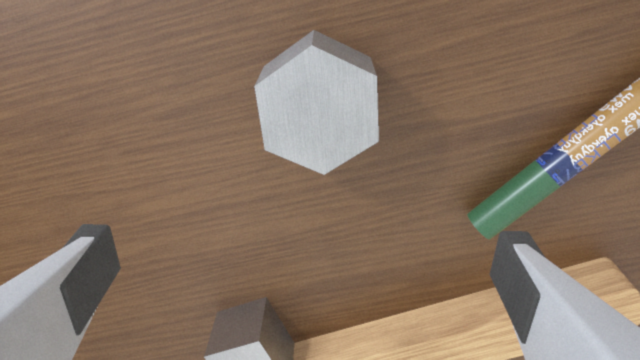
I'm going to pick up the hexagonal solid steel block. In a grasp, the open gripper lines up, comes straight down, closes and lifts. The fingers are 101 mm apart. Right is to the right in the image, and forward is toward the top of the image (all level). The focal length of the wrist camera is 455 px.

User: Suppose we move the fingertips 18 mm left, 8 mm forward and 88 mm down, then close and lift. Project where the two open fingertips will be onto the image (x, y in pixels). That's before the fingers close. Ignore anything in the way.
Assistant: (154, 106) and (389, 109)

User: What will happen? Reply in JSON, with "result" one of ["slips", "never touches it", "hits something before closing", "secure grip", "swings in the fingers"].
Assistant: {"result": "secure grip"}

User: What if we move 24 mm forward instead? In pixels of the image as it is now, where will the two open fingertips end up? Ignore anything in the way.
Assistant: (95, 167) and (512, 173)

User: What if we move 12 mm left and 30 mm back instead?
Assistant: (98, 326) and (435, 333)

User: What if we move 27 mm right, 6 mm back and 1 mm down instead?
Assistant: (220, 264) and (589, 270)

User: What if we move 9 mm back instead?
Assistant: (123, 272) and (487, 279)

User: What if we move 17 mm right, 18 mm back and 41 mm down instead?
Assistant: (219, 218) and (495, 222)

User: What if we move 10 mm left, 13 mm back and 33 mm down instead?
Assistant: (133, 218) and (425, 223)
